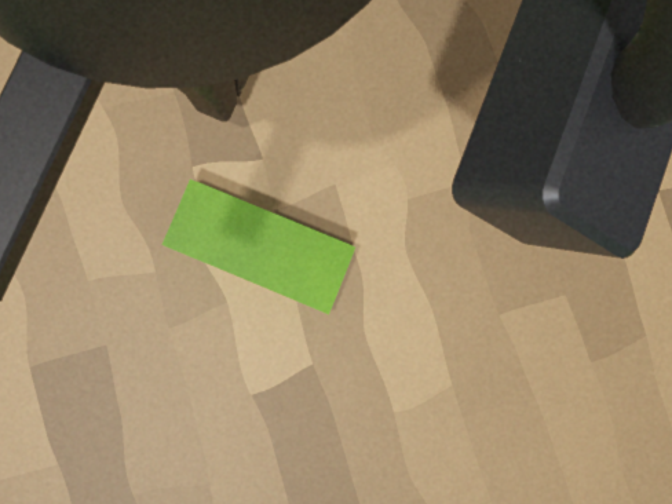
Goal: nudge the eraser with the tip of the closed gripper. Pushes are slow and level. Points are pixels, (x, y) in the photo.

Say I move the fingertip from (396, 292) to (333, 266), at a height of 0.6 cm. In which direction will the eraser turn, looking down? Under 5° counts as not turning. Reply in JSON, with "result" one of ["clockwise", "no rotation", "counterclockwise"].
{"result": "no rotation"}
